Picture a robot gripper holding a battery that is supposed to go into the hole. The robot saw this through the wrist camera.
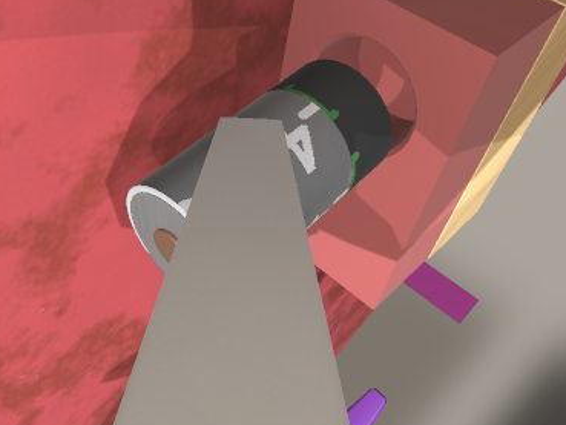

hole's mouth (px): (357, 99)
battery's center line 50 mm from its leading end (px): (208, 221)
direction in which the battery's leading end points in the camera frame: [0.69, -0.57, 0.44]
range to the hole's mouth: 18.1 cm
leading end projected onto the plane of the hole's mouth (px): (367, 98)

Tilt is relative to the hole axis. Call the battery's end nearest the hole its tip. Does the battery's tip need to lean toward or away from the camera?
It needs to lean away from the camera.

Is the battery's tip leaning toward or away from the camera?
It's leaning toward the camera.

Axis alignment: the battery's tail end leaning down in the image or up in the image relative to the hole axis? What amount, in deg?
down, 4°

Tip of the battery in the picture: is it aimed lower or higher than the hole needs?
higher
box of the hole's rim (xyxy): [309, 38, 412, 155]

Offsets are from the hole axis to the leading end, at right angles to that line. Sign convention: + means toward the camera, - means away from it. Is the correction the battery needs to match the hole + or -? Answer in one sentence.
The correction is -.

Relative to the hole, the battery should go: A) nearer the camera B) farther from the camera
B
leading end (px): (339, 116)
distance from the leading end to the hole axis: 3.5 mm
